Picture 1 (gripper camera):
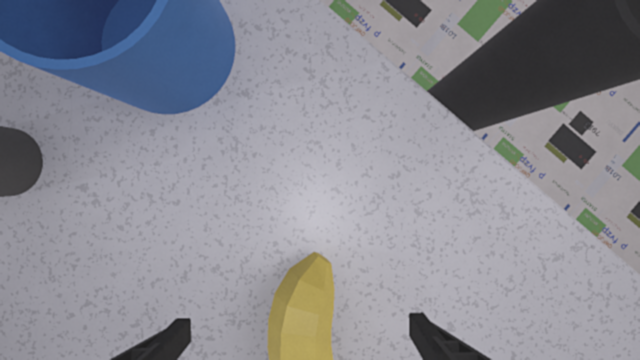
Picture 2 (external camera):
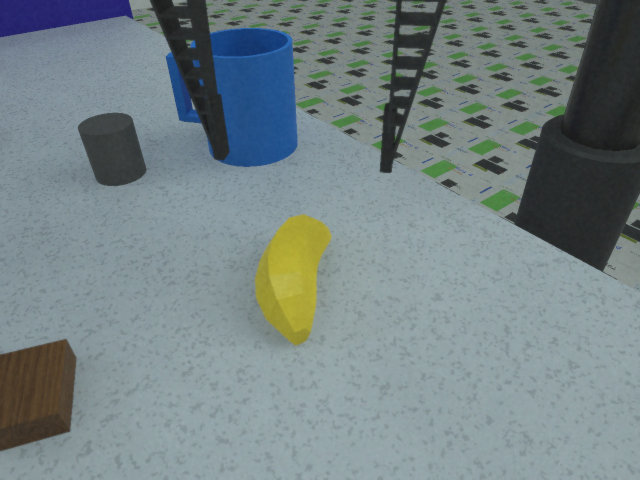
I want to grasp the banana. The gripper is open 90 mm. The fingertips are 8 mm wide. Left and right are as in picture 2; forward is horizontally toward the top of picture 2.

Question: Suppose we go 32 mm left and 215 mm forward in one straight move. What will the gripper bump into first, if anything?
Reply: The mug
